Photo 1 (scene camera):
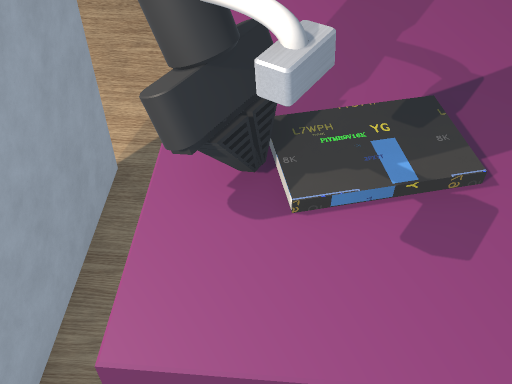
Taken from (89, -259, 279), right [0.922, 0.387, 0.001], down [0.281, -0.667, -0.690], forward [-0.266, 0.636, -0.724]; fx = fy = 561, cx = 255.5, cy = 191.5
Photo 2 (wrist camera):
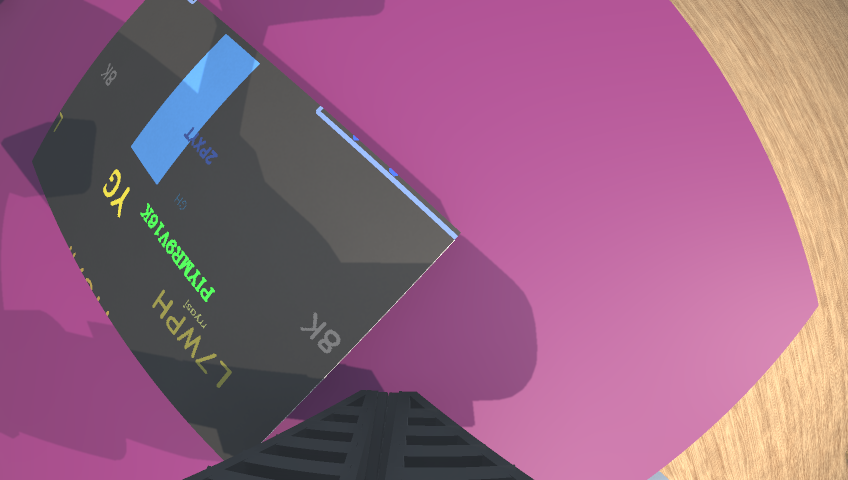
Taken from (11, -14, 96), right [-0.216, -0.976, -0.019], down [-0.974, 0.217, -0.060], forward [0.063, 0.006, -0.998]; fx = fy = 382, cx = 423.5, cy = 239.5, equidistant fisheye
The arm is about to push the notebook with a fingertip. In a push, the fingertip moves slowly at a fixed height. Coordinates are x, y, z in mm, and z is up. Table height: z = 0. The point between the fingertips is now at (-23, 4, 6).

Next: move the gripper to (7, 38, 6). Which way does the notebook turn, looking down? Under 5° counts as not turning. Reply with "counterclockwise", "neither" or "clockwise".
clockwise
